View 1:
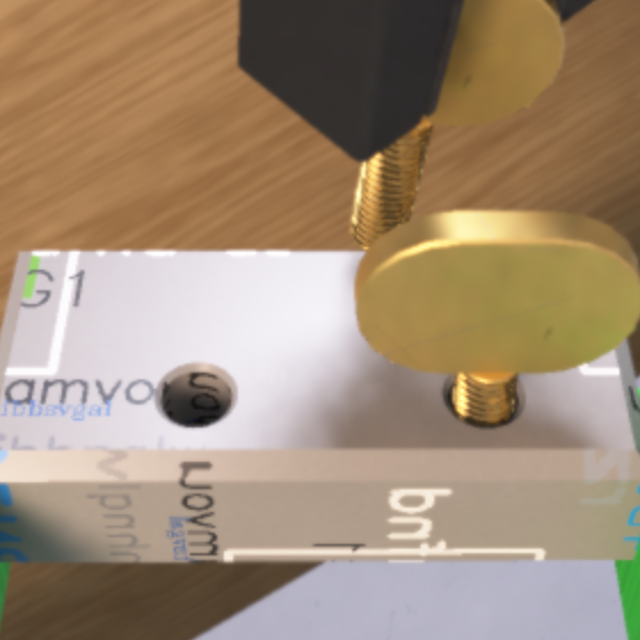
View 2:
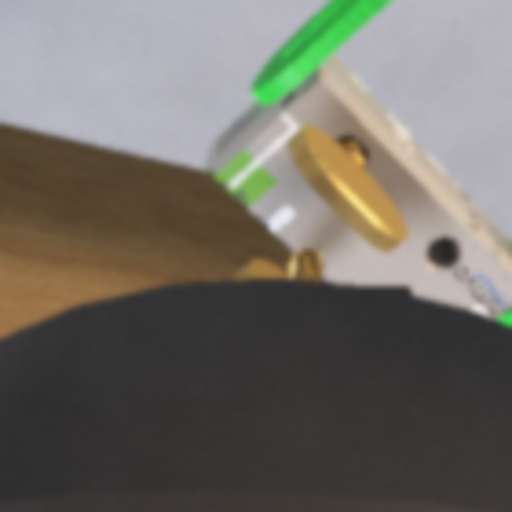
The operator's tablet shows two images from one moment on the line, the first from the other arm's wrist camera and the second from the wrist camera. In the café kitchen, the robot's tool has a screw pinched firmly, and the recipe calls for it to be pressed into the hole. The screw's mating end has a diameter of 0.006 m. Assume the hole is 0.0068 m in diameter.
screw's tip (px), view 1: (377, 233)
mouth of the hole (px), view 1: (196, 394)
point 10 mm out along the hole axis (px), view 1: (189, 326)
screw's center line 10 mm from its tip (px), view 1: (392, 168)
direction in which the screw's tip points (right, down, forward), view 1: [-0.13, 0.68, 0.72]
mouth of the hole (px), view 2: (444, 253)
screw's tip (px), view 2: (307, 262)
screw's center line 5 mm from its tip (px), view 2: (306, 272)
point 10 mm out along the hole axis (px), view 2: (451, 280)
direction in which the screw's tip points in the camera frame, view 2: [0.02, -0.29, 0.96]
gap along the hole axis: 3.0 mm
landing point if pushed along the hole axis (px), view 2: (308, 254)
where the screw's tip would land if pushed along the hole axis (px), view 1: (376, 253)

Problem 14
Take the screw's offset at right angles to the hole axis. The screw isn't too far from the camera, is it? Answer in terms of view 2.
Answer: No, it isn't.

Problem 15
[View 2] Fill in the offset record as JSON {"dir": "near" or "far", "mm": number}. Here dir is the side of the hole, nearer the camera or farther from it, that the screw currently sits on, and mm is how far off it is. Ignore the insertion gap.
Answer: {"dir": "near", "mm": 3.8}

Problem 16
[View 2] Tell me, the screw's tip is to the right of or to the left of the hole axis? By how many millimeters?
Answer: left, 25.9 mm

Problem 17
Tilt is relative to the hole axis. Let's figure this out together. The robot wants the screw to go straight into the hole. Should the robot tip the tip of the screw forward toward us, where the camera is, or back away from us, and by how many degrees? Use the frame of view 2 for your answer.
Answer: Forward toward us, 8 degrees.

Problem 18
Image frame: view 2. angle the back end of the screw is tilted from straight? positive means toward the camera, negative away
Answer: +8°

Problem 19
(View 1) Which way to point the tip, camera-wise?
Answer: Toward the camera.

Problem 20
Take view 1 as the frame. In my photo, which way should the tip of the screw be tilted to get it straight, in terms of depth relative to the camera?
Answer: Toward the camera
